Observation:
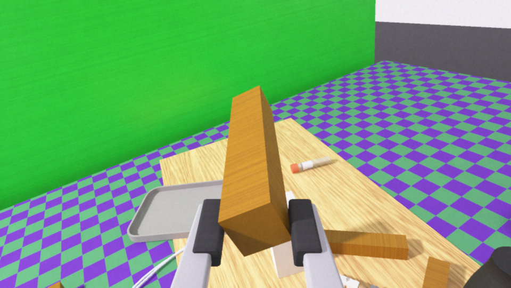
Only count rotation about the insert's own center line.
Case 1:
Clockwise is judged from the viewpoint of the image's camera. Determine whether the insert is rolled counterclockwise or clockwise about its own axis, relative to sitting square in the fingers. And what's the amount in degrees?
counterclockwise, 26 degrees
